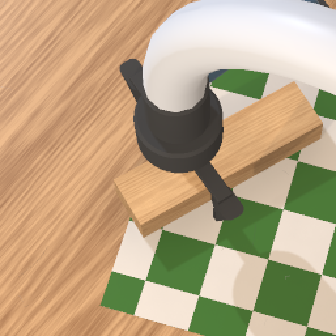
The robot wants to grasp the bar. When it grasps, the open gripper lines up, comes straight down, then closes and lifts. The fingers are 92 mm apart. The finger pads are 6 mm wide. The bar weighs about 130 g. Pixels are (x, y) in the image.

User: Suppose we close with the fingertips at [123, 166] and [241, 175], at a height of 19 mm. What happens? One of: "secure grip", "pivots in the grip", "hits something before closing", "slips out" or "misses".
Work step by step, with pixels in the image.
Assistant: Way in: a finger hits the bar at [244, 165].
Answer: hits something before closing
